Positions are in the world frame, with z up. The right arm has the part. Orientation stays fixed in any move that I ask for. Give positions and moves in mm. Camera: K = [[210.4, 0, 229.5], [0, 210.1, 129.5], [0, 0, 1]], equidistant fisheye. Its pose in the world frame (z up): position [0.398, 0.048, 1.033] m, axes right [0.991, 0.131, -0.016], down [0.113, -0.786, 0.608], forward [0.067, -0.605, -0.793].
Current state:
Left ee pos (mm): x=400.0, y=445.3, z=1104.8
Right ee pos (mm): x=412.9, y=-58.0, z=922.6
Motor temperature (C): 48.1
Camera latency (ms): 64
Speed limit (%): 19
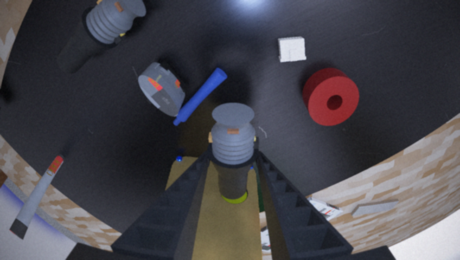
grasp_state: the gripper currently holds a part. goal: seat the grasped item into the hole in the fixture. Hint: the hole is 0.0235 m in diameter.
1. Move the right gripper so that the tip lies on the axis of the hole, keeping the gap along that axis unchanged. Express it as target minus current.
x=2.4, y=0.0, z=-2.2
